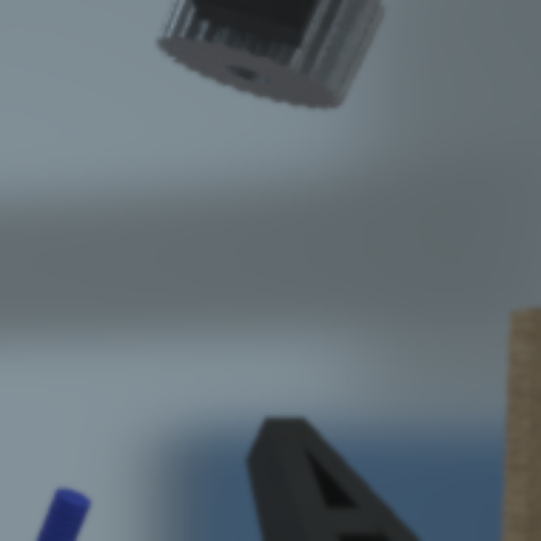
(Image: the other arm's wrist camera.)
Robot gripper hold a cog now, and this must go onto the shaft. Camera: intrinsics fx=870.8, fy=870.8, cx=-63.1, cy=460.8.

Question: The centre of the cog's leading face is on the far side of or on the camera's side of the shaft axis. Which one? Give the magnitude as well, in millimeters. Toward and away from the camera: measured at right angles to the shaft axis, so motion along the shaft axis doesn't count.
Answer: Far side, 0.8 mm

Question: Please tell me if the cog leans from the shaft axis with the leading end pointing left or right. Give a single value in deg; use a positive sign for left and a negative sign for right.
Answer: 2

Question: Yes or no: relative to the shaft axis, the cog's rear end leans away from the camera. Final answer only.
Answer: Yes
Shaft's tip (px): (73,496)
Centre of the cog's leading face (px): (247,74)
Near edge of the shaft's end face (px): (71,503)
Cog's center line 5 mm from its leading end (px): (260,43)
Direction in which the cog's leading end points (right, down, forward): [-0.34, 0.89, 0.30]
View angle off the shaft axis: 70 degrees
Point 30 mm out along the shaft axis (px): (129,357)
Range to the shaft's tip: 17.7 cm
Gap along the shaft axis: 81.2 mm
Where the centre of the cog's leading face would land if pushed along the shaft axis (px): (77,497)
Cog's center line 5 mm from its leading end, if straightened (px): (259,42)
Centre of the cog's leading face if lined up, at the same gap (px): (243,72)
